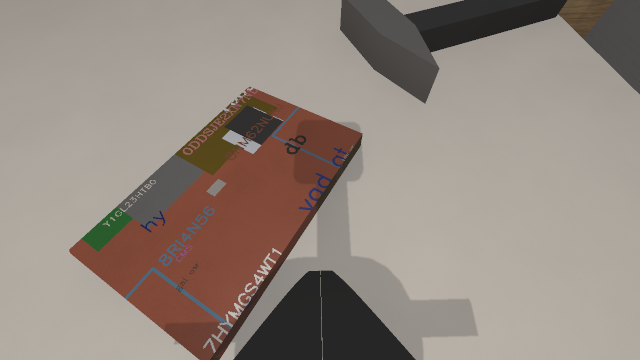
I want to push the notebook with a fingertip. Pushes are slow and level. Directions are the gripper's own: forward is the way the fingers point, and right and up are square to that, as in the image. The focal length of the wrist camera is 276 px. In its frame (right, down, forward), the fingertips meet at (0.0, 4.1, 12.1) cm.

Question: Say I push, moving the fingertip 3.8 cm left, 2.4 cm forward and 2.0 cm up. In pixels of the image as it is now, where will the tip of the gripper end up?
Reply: (242, 213)

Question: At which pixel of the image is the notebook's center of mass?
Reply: (237, 190)

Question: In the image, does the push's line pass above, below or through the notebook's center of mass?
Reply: Below it

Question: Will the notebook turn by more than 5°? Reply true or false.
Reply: true
